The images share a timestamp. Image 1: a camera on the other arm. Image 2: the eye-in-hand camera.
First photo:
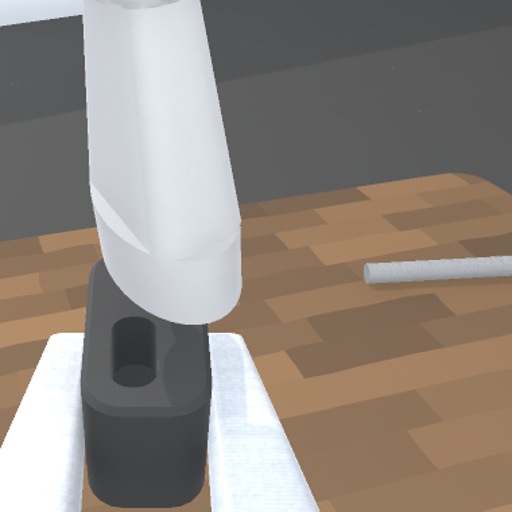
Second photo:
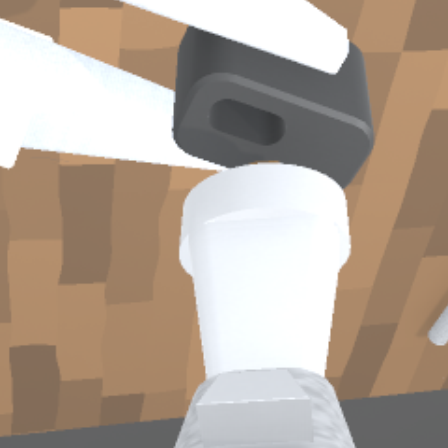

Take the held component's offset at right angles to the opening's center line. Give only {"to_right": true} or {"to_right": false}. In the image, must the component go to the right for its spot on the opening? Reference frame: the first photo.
{"to_right": false}

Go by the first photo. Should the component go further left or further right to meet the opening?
left

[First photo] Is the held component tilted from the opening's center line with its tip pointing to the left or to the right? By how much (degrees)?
Right, 6°

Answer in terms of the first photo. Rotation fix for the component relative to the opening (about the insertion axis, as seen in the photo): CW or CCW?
CW

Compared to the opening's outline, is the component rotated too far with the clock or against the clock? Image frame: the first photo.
against

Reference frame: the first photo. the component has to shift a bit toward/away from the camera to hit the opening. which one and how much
toward, 6 mm

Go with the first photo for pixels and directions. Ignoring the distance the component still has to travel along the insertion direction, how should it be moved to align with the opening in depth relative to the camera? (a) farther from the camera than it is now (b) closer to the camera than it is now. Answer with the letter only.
b

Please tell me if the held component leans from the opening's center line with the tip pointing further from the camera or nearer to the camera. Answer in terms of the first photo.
Further
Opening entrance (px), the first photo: [133, 350]
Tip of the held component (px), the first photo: [174, 310]
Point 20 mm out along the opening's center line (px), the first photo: [132, 242]
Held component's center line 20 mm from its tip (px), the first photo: [163, 207]
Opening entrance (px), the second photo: [247, 122]
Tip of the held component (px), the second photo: [264, 167]
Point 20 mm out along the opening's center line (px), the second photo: [247, 208]
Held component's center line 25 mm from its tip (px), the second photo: [264, 265]
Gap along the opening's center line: 2 mm
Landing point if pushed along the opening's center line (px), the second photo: [264, 159]
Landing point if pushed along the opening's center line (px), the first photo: [174, 320]
